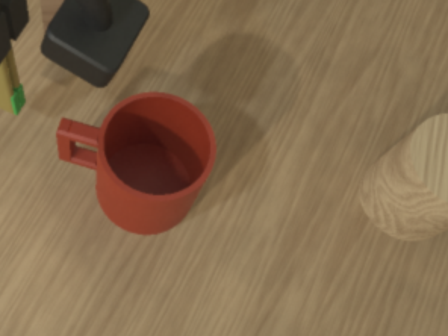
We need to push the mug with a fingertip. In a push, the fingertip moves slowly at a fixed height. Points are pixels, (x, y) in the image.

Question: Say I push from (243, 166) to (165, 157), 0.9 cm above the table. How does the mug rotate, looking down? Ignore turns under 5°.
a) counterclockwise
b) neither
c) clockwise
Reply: a
